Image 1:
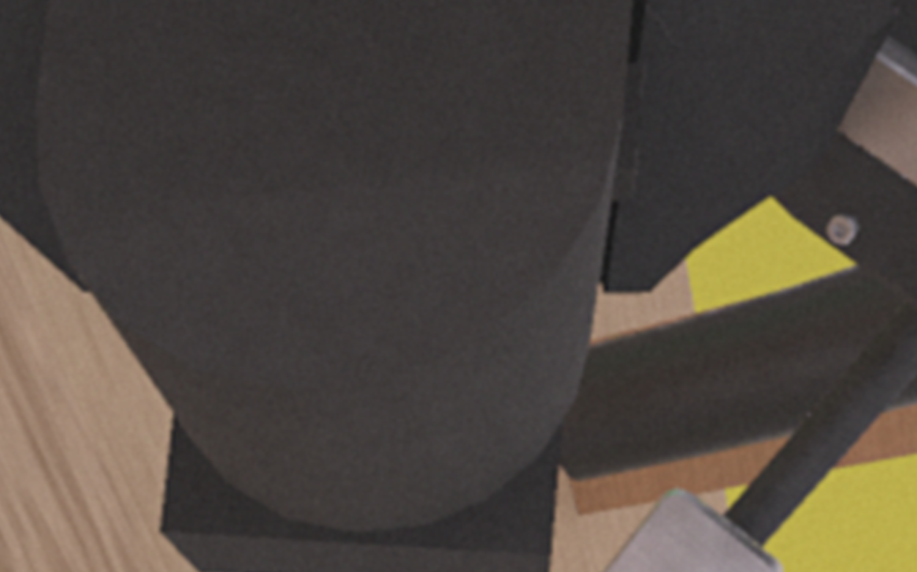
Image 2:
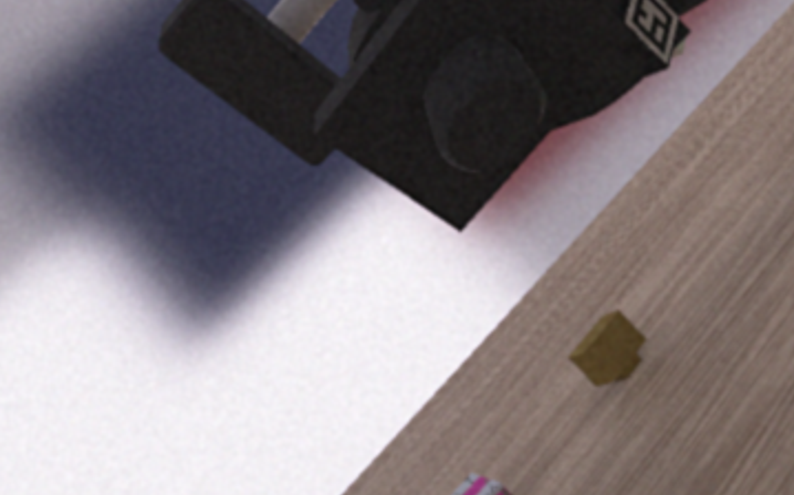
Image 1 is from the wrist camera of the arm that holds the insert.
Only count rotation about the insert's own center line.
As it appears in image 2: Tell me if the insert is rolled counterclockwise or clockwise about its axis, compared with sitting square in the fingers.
Counterclockwise
